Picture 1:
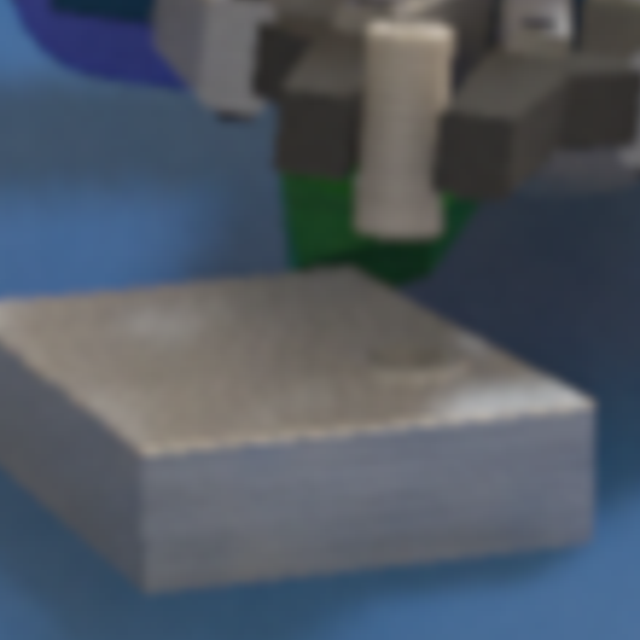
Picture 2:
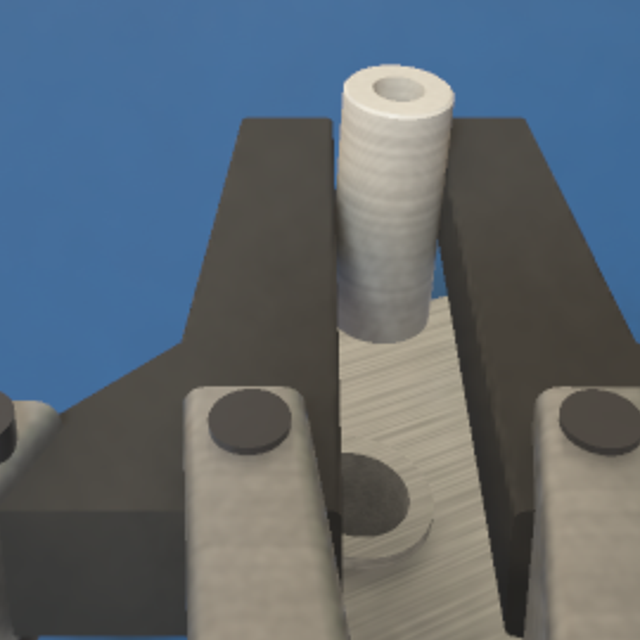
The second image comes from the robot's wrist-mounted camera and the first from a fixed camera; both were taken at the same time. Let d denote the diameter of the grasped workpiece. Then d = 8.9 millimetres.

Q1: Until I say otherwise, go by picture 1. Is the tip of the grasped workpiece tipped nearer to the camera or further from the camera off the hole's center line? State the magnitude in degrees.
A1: Nearer, 1°
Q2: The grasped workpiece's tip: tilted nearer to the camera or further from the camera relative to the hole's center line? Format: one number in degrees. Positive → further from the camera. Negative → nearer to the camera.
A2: -1
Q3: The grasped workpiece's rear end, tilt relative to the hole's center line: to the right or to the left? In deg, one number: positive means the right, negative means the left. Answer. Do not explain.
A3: 4
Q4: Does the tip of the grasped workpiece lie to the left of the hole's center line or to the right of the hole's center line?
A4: Left
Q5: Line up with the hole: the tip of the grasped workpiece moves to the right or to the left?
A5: Right
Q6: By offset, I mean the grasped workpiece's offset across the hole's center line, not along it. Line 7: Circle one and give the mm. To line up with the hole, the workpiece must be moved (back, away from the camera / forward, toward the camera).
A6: Back, away from the camera, 5.2 mm
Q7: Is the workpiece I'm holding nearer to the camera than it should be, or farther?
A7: It's nearer than it should be.
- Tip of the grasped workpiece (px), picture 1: [397, 228]
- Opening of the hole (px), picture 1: [406, 357]
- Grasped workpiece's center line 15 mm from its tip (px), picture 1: [405, 91]
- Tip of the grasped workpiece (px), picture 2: [378, 309]
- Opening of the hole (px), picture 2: [355, 493]
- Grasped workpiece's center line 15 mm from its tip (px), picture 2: [392, 162]
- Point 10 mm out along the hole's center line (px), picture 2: [371, 403]
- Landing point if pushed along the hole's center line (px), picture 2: [354, 449]
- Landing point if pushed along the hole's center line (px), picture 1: [398, 368]
